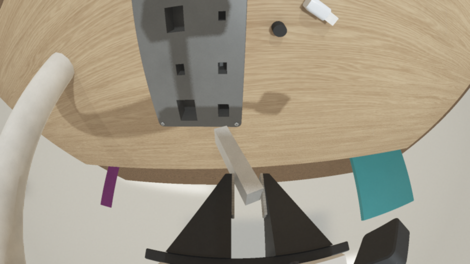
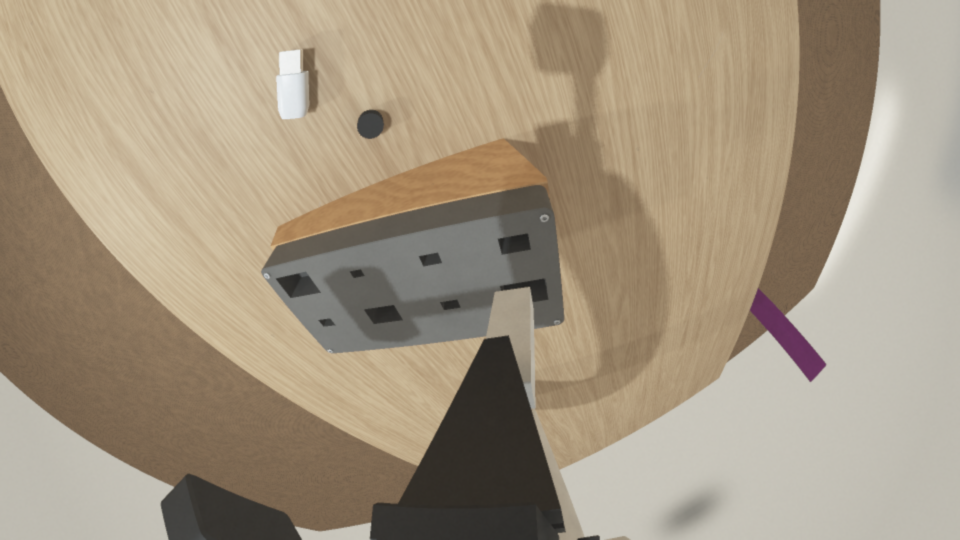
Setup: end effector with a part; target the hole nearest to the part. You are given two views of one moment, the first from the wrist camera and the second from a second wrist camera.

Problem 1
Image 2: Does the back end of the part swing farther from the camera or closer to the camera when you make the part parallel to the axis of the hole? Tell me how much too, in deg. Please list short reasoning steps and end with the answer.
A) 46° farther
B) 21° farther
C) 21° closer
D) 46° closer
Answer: If it were straight, the part would be seen about 48° from end-on
It's seen about 27° from end-on
Its back end leans 48 - 27 = 21° closer to the camera, so its tip points farther from the camera
Answer: B
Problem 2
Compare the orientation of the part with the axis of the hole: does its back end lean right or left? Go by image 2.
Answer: Left
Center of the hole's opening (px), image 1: (223, 110)
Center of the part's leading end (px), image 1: (220, 134)
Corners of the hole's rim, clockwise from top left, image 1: (217, 104), (228, 104), (229, 116), (218, 116)
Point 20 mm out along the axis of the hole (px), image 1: (222, 122)
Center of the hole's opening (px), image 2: (514, 244)
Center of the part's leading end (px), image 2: (514, 300)
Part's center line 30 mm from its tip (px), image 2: (511, 335)
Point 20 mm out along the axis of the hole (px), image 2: (517, 269)
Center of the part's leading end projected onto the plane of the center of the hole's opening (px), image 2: (508, 245)
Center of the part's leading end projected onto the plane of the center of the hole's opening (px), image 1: (223, 108)
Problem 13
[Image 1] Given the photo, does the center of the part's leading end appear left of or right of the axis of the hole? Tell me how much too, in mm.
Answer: Left, 0.6 mm
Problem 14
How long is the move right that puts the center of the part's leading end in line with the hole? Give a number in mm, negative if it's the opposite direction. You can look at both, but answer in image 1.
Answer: 0.6
